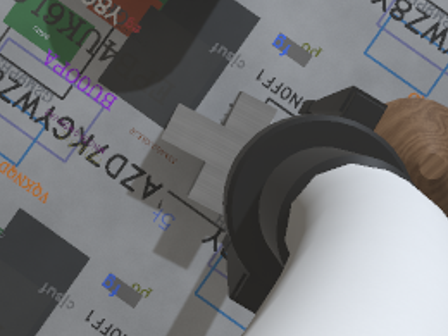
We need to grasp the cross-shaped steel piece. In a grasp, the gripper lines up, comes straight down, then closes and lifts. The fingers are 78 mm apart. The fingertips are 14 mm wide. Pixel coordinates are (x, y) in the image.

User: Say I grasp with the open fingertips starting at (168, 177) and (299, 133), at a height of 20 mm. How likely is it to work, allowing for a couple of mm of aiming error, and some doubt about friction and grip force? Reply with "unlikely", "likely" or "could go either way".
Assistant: could go either way
